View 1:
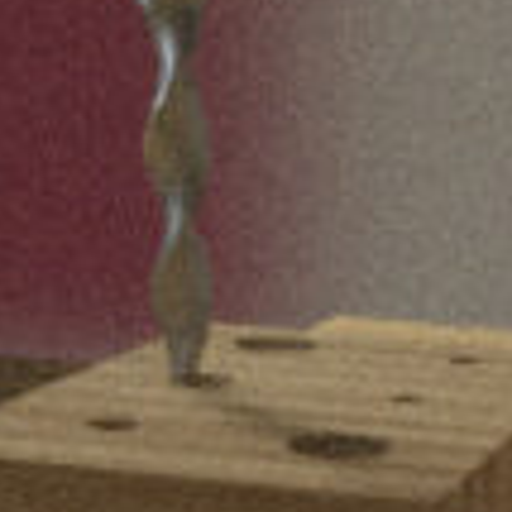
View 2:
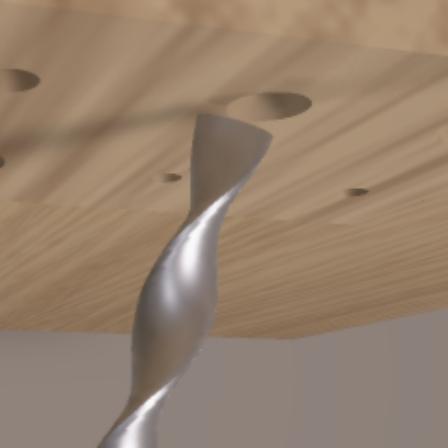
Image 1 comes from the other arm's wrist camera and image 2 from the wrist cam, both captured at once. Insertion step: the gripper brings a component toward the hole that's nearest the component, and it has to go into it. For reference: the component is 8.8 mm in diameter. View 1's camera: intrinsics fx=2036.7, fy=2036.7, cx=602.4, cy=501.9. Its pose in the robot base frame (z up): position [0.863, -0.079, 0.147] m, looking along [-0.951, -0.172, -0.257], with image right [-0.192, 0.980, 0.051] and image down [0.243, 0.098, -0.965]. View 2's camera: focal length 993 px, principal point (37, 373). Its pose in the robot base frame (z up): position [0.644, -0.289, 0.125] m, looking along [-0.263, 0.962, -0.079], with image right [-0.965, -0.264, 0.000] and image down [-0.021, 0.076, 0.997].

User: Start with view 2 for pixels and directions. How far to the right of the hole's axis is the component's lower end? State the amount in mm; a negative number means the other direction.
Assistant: -3.7
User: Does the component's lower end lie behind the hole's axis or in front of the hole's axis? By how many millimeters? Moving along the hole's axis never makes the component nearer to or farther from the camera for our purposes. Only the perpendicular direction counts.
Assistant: In front, 3.0 mm
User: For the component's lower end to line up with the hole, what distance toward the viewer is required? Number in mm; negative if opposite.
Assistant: -3.0
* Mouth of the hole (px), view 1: (202, 380)
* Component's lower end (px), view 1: (184, 365)
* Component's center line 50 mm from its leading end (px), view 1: (172, 28)
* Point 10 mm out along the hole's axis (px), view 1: (202, 312)
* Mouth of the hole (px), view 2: (268, 107)
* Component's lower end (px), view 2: (235, 125)
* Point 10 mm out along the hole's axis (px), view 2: (270, 192)
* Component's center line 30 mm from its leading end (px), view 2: (154, 378)
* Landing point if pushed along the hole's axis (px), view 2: (234, 100)
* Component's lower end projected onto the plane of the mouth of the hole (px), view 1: (184, 385)
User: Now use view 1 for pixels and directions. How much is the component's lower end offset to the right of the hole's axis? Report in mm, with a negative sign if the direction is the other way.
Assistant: -2.6
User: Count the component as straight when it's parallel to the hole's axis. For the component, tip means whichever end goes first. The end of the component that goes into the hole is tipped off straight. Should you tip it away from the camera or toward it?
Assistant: toward
